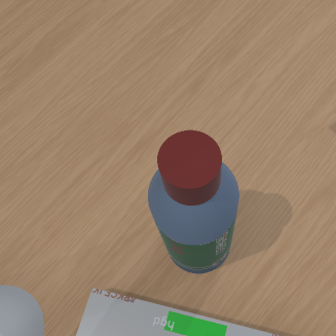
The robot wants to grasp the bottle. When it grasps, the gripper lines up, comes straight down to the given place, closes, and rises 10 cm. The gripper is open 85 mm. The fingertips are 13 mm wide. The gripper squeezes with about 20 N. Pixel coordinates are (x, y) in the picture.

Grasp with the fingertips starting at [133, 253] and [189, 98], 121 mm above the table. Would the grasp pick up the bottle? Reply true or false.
false
